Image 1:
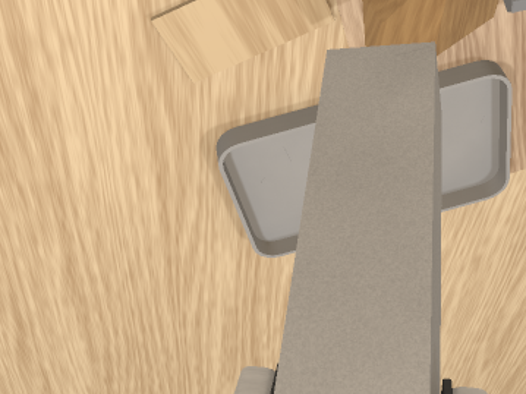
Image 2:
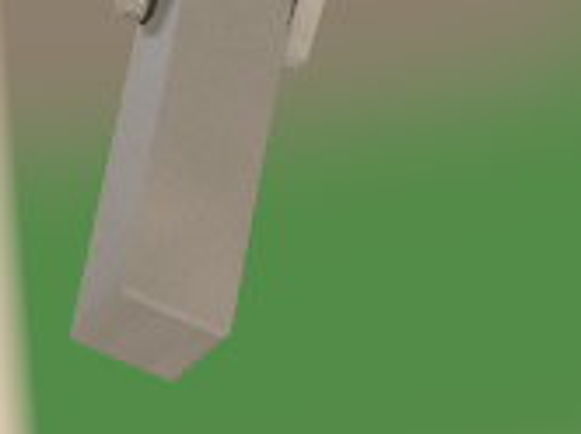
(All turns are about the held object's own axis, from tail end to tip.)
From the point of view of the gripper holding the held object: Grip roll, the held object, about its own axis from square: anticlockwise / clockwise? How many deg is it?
anticlockwise, 10 degrees
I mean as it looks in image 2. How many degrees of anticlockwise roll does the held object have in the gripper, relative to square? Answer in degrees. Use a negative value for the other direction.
-10
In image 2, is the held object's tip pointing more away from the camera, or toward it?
toward
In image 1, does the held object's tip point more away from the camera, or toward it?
away
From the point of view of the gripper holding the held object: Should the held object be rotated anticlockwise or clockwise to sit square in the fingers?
clockwise
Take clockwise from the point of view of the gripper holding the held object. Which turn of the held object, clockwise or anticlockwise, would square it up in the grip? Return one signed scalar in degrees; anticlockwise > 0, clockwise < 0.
-10
